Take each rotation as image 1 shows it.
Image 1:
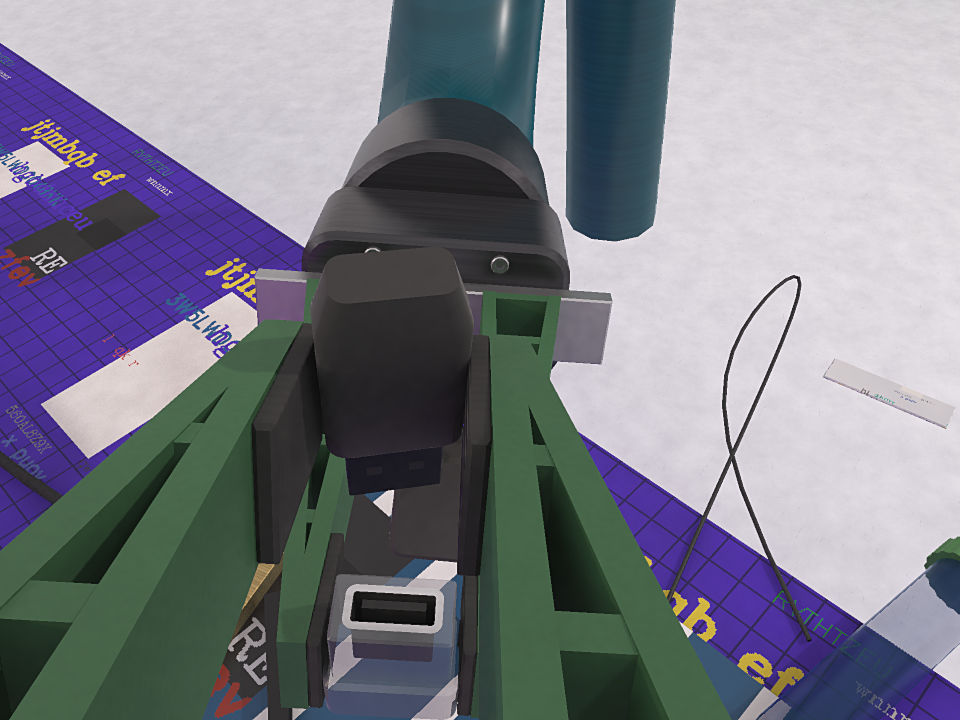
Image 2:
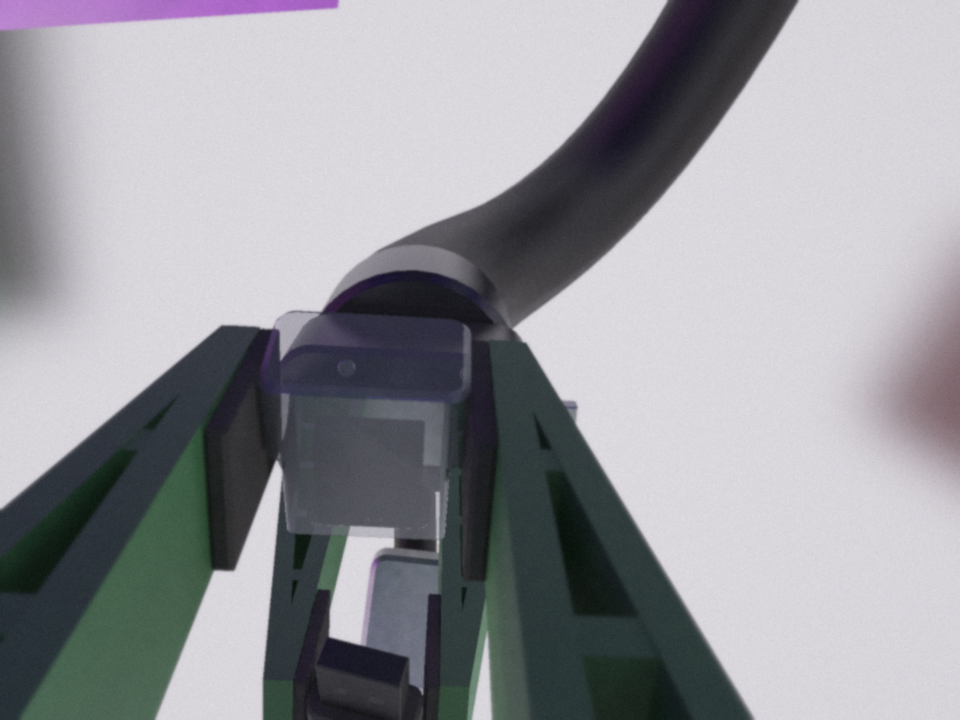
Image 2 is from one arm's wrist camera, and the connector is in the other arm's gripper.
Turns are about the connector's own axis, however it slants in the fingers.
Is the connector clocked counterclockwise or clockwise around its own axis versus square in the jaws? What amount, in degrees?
counterclockwise, 13°
